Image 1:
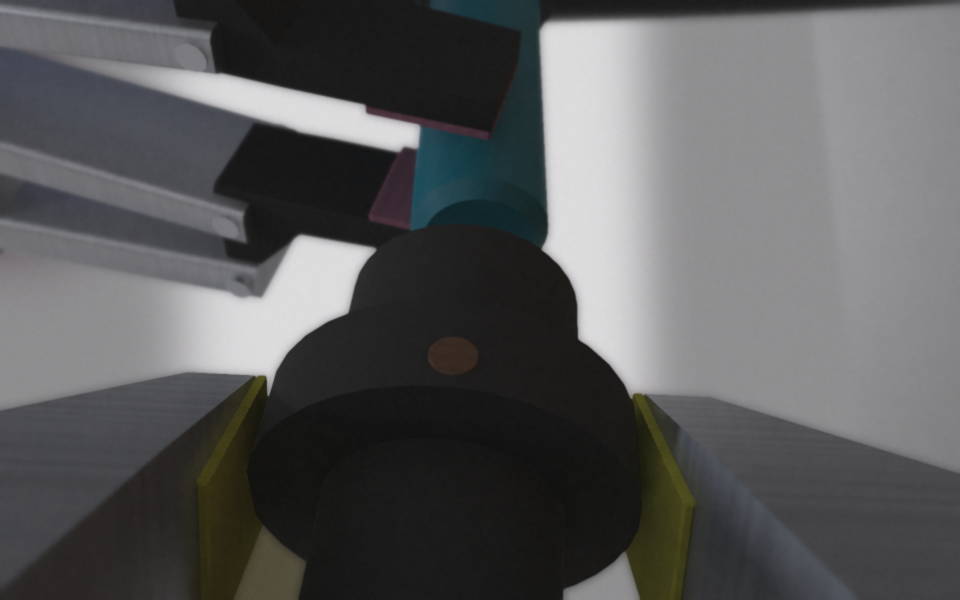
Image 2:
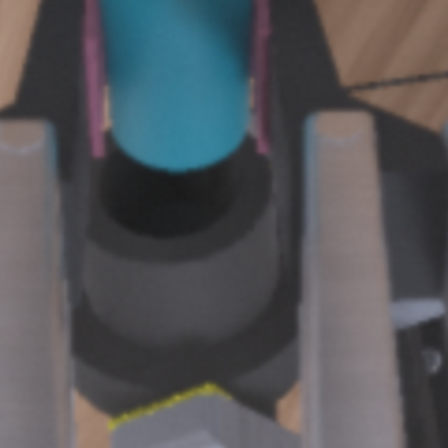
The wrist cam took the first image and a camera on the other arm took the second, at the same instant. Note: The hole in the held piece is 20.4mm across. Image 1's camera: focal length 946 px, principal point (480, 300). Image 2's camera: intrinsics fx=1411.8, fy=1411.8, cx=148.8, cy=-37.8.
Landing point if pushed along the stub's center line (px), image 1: (467, 248)
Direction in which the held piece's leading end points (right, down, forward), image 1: [0.07, -0.71, 0.70]
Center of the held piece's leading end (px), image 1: (465, 307)

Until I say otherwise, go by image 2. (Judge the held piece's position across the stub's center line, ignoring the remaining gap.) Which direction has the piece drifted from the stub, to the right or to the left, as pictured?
It has drifted to the left.

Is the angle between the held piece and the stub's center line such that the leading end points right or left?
Left

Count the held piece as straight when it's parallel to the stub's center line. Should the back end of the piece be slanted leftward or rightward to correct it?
It should be slanted leftward.
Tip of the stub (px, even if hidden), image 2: (179, 123)
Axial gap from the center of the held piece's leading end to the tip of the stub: 10.8 mm
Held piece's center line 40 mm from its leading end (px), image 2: (191, 347)

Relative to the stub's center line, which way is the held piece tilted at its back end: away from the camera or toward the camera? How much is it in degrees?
Toward, 3°

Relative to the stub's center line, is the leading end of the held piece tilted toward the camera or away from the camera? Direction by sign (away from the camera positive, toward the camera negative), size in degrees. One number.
3
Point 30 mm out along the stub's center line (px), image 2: (183, 251)

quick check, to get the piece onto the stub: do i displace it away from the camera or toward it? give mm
away from the camera, 1.5 mm

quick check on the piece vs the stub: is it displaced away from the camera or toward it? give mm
toward the camera, 1.5 mm
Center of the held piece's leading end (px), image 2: (169, 181)
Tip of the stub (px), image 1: (479, 240)
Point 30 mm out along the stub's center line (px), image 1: (475, 424)
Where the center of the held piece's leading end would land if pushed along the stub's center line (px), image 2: (167, 132)
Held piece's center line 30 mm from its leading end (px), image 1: (442, 506)
